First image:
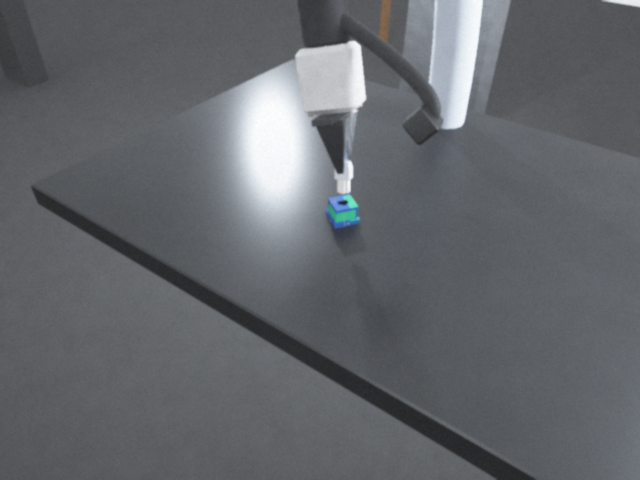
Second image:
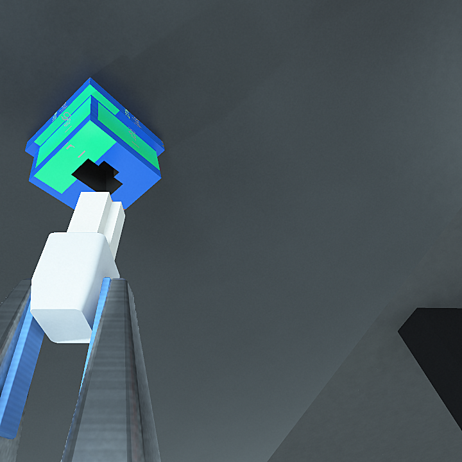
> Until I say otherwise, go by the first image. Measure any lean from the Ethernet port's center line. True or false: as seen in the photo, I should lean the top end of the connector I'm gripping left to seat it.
False

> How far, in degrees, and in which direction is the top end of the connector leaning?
4° to the left

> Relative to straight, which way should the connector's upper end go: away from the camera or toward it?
Its upper end should go toward the camera.

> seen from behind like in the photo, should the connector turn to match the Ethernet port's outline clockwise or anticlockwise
anticlockwise

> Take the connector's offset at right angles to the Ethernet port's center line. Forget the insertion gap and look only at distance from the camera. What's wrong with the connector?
Too close to the camera.

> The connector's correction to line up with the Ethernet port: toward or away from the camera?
Away

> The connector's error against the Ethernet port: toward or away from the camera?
Toward
